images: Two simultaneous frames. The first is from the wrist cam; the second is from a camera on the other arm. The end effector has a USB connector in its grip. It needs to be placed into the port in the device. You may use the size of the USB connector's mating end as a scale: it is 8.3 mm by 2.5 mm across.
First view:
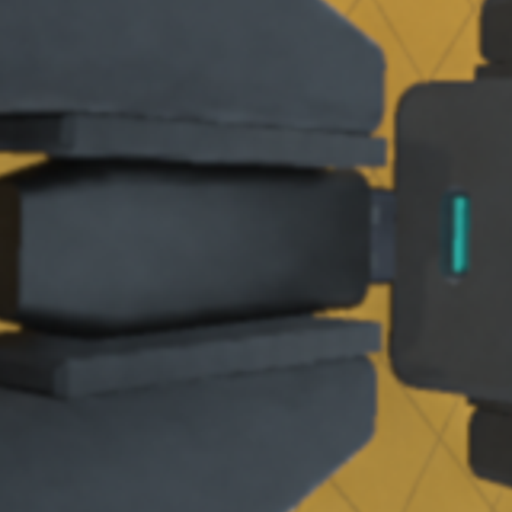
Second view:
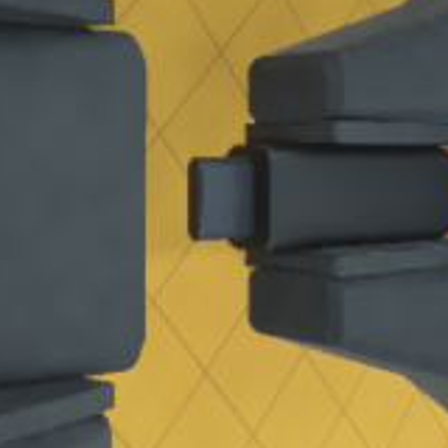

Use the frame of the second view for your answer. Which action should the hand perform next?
It's lined up and straight, so guide it straight in.
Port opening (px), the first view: (454, 234)
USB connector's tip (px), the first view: (384, 236)
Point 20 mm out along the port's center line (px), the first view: (326, 238)
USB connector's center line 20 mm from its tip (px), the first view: (228, 241)
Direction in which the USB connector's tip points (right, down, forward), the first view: [0.57, 0.01, 0.82]
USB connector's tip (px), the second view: (193, 199)
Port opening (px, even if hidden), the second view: (96, 201)
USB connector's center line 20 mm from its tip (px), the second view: (334, 194)
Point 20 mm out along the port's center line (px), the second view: (256, 197)
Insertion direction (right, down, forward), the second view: [-0.83, -0.01, -0.56]
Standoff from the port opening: 11.7 mm
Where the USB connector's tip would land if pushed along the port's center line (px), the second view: (96, 202)
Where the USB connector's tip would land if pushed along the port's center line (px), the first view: (454, 234)
